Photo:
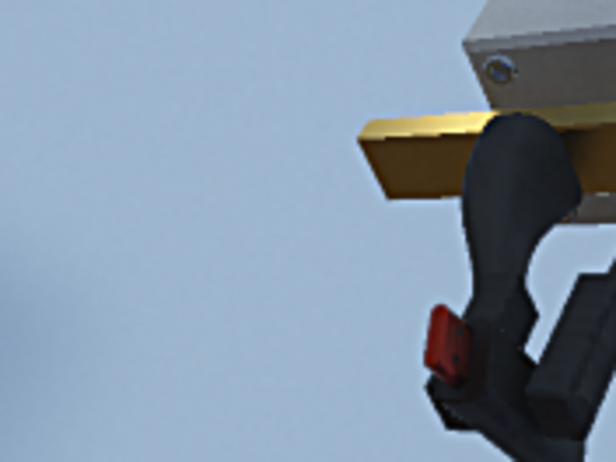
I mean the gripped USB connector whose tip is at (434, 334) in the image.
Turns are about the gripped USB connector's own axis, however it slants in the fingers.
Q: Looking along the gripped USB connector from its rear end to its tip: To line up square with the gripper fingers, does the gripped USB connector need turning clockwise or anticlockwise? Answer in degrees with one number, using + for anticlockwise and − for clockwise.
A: +6
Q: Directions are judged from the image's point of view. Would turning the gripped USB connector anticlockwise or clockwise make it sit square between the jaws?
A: Clockwise
